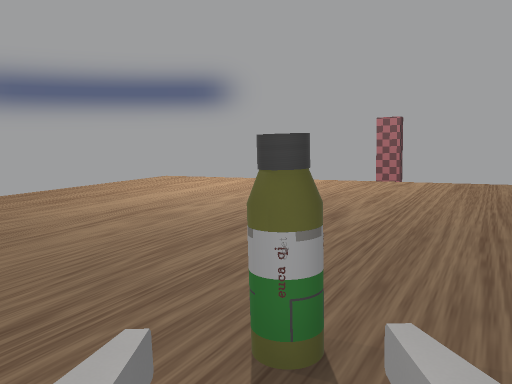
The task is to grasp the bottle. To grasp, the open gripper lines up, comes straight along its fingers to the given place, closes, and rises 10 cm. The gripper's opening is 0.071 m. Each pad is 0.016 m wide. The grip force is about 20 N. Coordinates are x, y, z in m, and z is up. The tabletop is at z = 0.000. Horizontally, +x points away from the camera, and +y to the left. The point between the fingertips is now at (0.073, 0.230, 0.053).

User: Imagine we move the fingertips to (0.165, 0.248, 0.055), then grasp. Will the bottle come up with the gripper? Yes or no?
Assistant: No

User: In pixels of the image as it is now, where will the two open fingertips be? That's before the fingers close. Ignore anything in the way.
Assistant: (164, 258) and (296, 255)

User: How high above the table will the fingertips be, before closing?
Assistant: 0.055 m

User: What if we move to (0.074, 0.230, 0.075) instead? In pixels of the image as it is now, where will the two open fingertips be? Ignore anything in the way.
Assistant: (148, 281) and (384, 276)

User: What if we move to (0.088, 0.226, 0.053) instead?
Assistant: (176, 327) and (382, 322)

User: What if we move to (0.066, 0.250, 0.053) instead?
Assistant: (79, 365) and (324, 360)

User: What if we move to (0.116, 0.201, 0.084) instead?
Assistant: (247, 221) and (422, 216)

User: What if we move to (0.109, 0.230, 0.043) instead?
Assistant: (177, 326) and (354, 323)
